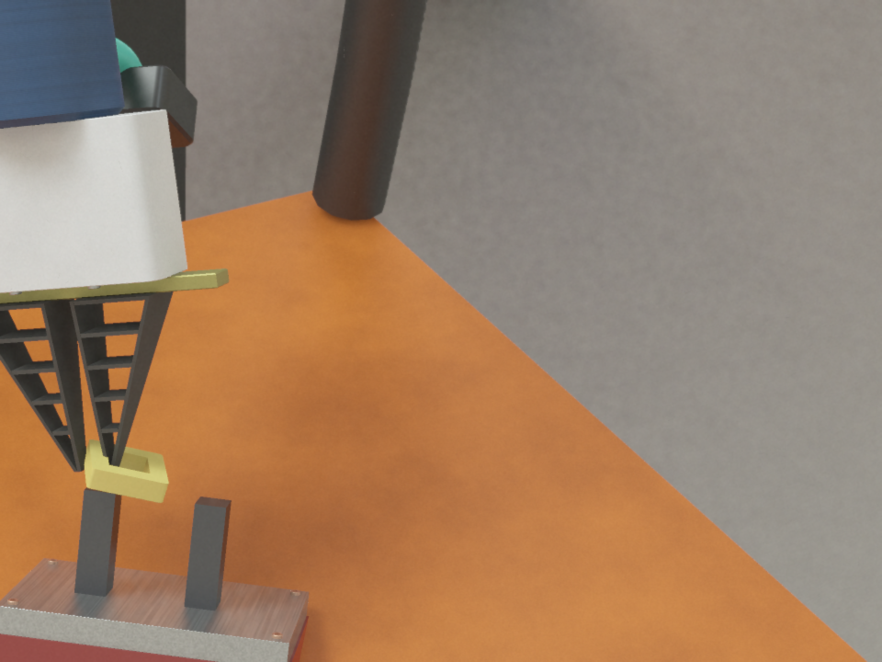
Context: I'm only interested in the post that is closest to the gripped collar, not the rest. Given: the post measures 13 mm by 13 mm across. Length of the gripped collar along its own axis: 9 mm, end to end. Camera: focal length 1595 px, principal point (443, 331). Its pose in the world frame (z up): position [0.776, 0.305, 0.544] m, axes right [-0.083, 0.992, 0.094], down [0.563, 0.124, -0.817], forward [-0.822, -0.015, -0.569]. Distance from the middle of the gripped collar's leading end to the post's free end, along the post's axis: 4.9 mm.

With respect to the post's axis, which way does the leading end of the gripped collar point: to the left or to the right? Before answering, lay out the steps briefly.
Leading end at (122, 480)
10 mm back along its center line: (129, 458)
If it were straight, that would be at (124, 456)
The difference has a component of 4.5 px to the right
At about 2.5 px/mm, that's 4.5 / 2.5 = 1.8 mm
Its back end leans asin(1.8 / 10) = 10° that way, so its leading end points to the left
=> Left
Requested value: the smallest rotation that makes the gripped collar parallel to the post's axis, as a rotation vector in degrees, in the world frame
[11, -6, 5]
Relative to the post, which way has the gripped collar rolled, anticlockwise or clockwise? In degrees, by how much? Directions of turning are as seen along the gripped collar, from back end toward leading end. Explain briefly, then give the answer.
Across its leading end, its midline runs from (84, 472) to (159, 488)
Matched to the post, that would run from (86, 468) to (158, 492)
So it's rolled about 18° anticlockwise
=> 18° anticlockwise
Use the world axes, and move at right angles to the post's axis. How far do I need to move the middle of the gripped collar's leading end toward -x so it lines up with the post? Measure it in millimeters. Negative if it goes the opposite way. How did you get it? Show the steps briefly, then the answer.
Move to the right ≈ -7.3 mm, along [-0.19, 0.98, -0.10]
Move away from the viewer ≈ 4.6 mm, along [-0.87, -0.21, -0.44]
x: -7.3 × -0.19 + 4.6 × -0.87 = -2.6 mm
=> 2.6
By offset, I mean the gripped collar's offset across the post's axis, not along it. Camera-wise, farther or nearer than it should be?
Nearer
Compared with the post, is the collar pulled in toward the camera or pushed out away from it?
Pulled in
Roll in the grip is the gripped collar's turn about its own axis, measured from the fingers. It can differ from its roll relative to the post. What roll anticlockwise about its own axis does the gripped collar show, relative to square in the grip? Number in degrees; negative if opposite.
29
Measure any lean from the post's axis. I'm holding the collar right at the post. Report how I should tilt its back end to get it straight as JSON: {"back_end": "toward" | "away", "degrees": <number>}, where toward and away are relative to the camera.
{"back_end": "away", "degrees": 8}
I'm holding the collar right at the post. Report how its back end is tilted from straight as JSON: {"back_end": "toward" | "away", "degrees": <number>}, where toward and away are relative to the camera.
{"back_end": "toward", "degrees": 8}
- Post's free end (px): (103, 488)
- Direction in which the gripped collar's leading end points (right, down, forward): [-0.32, 0.92, 0.23]
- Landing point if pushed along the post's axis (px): (121, 492)
